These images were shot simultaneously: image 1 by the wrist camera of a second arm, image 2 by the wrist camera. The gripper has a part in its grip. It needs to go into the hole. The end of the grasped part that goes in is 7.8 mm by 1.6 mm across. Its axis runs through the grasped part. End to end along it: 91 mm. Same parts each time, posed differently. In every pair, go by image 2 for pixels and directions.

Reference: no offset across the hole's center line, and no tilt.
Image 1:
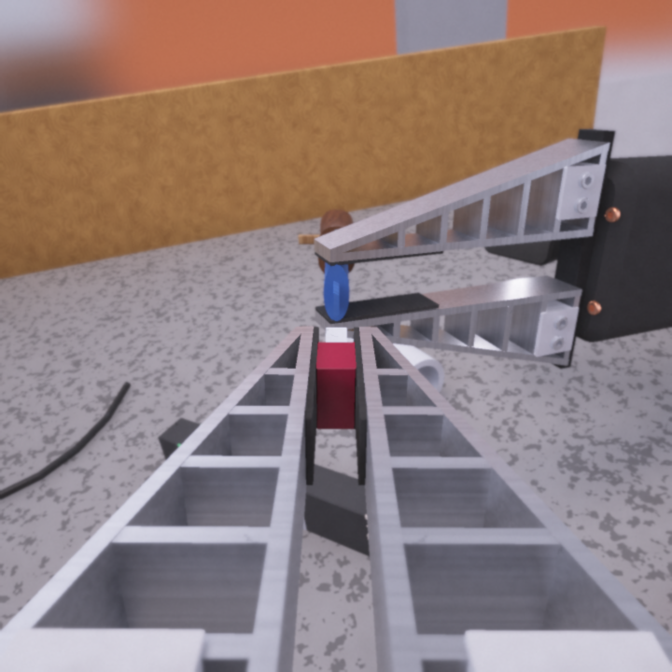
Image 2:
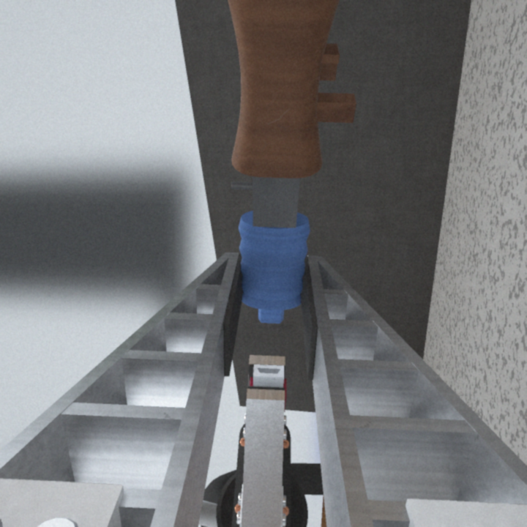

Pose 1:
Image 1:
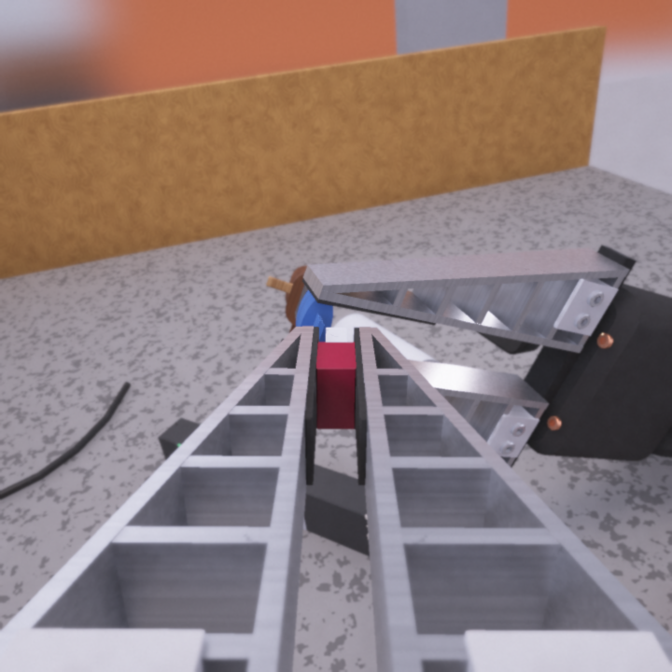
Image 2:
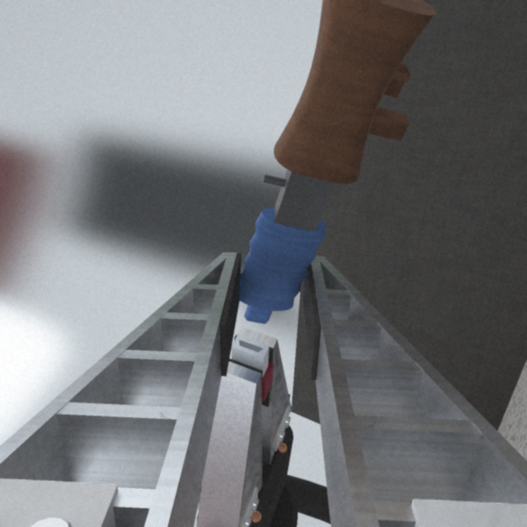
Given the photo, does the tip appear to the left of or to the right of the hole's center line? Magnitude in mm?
right, 2 mm
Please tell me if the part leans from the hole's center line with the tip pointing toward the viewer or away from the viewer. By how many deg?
0°
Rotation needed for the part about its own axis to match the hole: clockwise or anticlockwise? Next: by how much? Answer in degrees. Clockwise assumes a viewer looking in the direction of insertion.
clockwise, 20°
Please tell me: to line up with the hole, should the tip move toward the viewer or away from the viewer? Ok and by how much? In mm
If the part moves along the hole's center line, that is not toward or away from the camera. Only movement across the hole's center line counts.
toward, 4 mm
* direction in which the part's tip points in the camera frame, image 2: [-0.24, 0.68, 0.69]
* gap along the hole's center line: 8 mm

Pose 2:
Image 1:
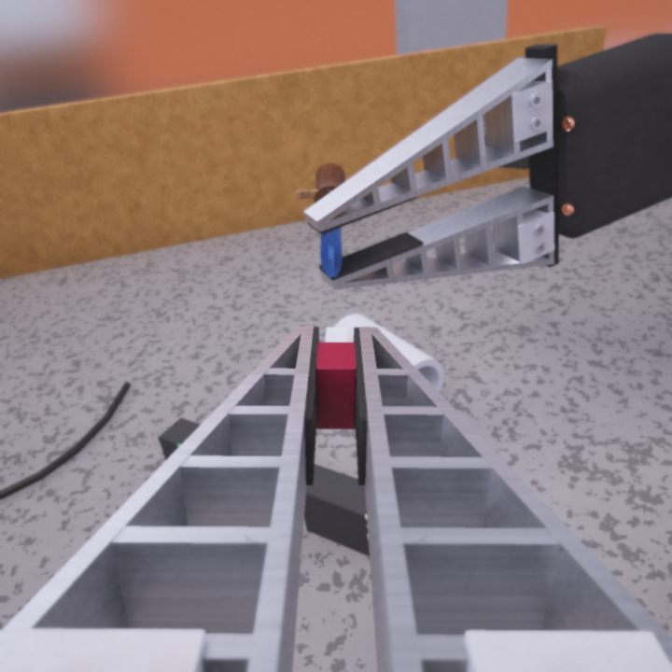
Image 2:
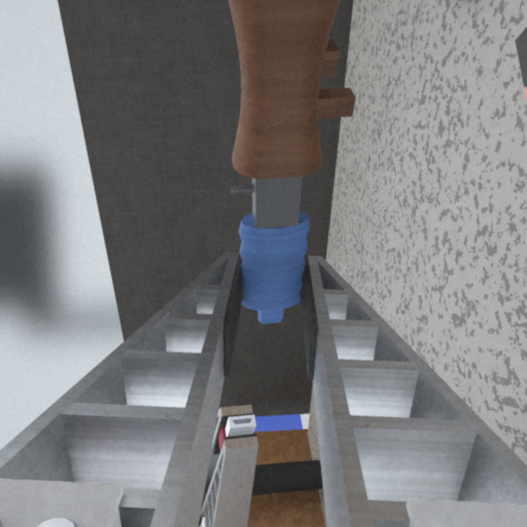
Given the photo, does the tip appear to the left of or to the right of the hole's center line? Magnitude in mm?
left, 1 mm
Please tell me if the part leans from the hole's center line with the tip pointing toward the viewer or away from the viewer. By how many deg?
away, 3°
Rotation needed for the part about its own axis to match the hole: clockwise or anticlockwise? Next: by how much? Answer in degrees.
anticlockwise, 3°
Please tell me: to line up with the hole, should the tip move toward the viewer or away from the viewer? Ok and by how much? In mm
toward, 1 mm
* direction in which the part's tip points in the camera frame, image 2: [-0.01, 0.69, 0.73]
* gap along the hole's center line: 66 mm

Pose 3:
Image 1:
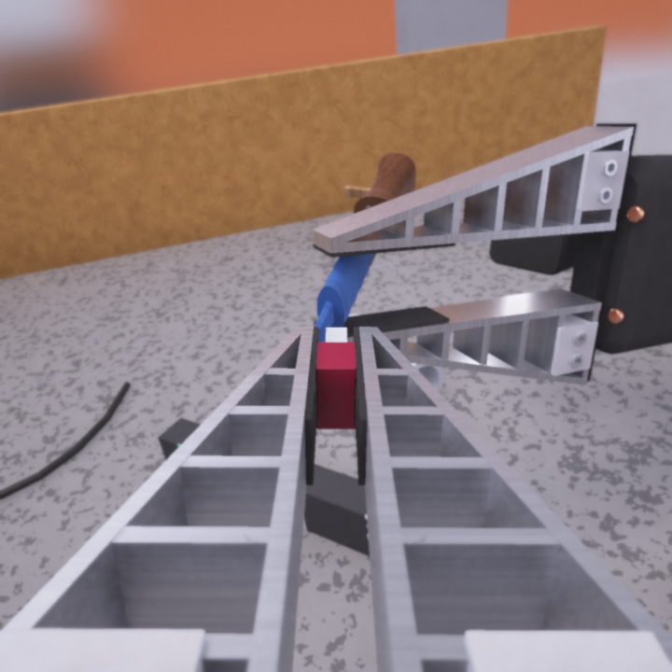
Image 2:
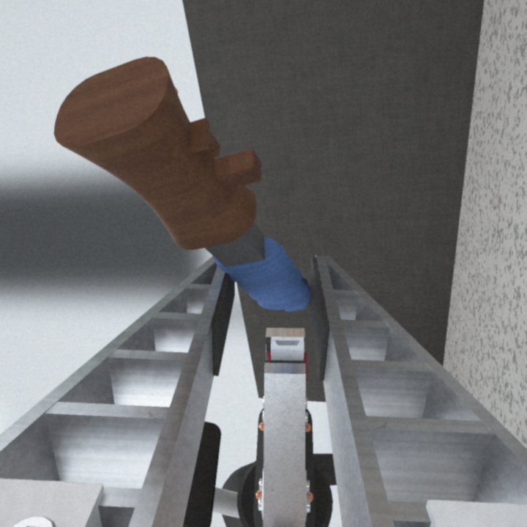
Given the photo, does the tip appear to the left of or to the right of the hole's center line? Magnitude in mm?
right, 2 mm
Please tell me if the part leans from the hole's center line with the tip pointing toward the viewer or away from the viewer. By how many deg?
away, 18°
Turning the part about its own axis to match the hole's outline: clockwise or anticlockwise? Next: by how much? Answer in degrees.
0°
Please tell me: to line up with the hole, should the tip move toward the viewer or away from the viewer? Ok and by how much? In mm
toward, 5 mm
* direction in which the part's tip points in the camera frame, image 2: [0.36, 0.40, 0.84]
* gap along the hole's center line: 13 mm
